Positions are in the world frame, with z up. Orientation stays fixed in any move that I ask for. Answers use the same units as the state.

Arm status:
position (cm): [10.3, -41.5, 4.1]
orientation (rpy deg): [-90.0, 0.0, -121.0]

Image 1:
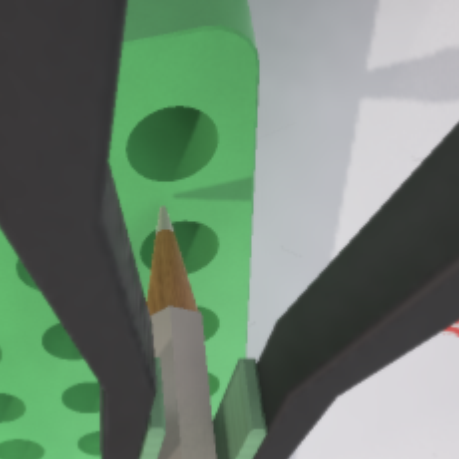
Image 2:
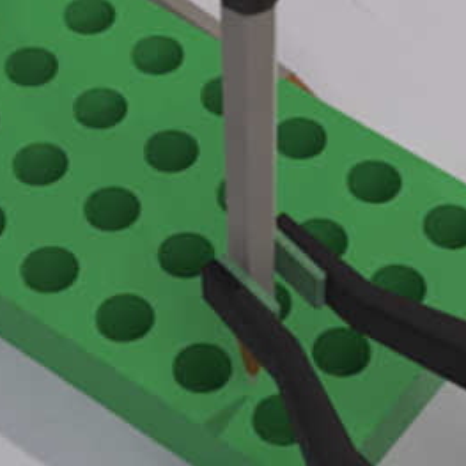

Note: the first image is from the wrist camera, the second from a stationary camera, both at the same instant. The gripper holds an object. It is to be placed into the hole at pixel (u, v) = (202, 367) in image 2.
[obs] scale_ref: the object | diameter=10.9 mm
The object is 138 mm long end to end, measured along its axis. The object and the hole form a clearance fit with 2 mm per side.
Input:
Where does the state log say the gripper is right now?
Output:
[10.3, -41.5, 4.1]

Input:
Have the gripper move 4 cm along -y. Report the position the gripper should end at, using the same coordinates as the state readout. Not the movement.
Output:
[10.3, -45.5, 4.1]
